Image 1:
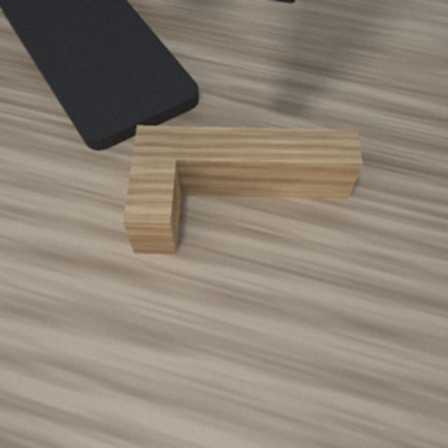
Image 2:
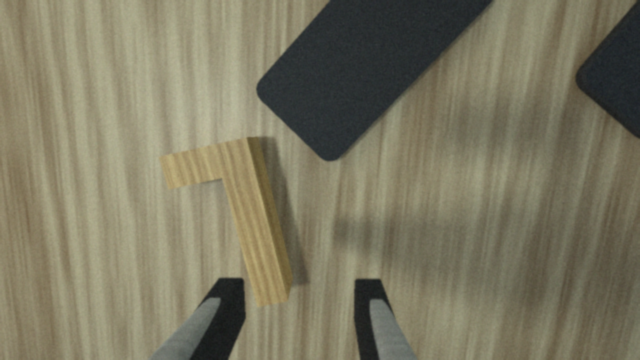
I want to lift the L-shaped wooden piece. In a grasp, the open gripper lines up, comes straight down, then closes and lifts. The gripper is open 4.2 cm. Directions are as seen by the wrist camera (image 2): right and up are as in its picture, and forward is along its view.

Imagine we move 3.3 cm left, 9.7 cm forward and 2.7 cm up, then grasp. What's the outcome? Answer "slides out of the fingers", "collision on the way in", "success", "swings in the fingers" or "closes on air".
success

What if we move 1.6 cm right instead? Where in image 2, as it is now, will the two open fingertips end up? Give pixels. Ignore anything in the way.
(287, 298) and (396, 299)

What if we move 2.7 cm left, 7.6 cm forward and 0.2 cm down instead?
(234, 253) and (299, 253)

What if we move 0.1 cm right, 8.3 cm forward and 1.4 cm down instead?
(278, 269) and (340, 270)

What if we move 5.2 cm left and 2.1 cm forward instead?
(144, 280) and (235, 280)

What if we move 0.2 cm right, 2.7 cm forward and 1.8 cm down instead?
(263, 313) and (350, 314)

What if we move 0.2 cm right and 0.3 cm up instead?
(250, 290) and (359, 291)

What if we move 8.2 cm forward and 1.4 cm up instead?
(276, 227) and (339, 227)

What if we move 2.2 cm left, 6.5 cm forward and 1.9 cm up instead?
(237, 224) and (306, 224)
